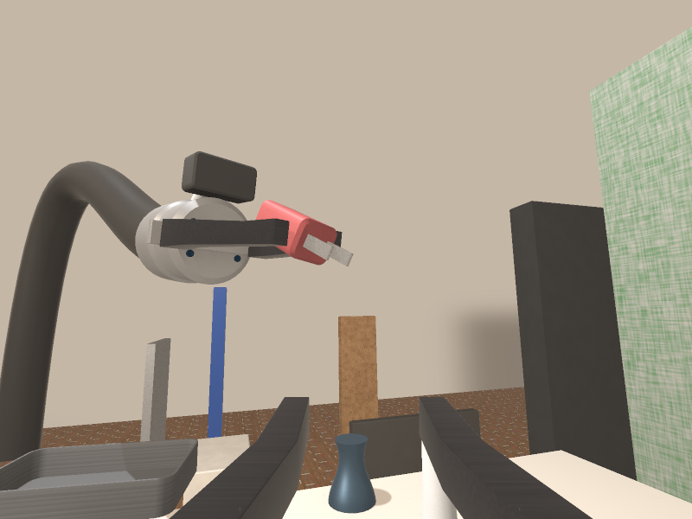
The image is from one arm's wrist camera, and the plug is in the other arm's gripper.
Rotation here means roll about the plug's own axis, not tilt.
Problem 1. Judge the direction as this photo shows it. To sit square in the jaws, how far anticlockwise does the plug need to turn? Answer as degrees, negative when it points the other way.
8
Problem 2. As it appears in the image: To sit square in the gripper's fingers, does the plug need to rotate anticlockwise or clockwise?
Anticlockwise
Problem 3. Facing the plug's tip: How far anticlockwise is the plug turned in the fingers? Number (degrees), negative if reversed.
-8
